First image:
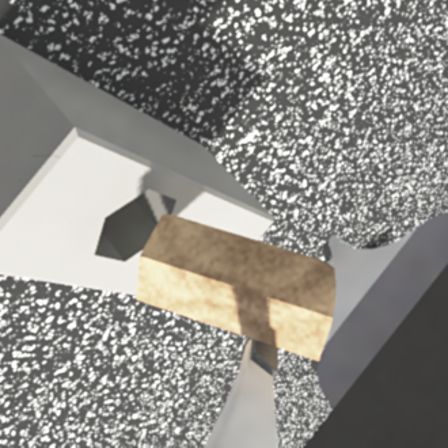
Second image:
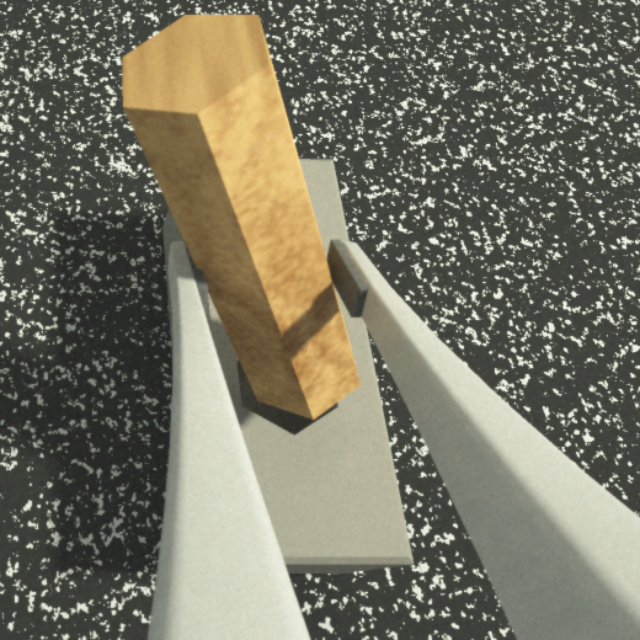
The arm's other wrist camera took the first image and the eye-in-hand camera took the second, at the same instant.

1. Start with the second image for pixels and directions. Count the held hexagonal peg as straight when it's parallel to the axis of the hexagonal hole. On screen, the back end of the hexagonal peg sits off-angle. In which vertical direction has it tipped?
Up
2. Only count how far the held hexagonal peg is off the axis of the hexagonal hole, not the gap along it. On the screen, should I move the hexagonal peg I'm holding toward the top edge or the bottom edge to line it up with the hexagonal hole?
top
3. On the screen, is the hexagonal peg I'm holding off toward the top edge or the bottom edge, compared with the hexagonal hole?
bottom
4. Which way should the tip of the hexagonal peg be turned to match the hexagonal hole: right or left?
Left
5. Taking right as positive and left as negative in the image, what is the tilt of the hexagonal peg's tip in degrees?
25°
